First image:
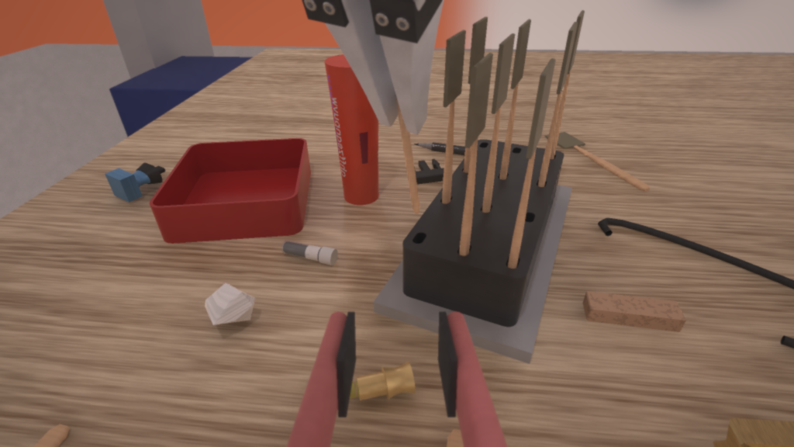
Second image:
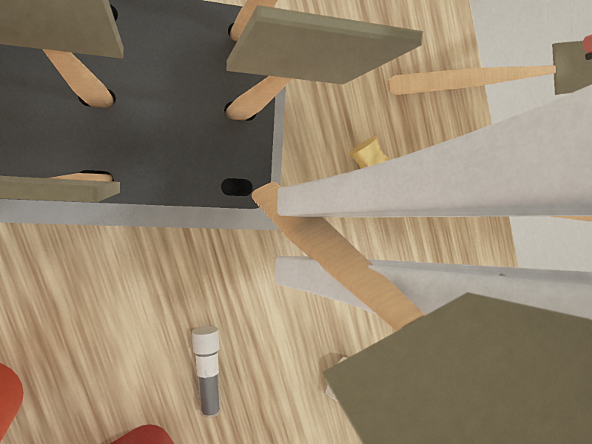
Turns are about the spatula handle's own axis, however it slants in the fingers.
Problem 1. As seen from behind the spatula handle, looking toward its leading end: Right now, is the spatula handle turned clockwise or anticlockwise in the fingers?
anticlockwise

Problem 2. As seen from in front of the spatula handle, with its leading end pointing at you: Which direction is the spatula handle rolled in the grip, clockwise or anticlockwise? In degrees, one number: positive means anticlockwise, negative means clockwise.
-29.0
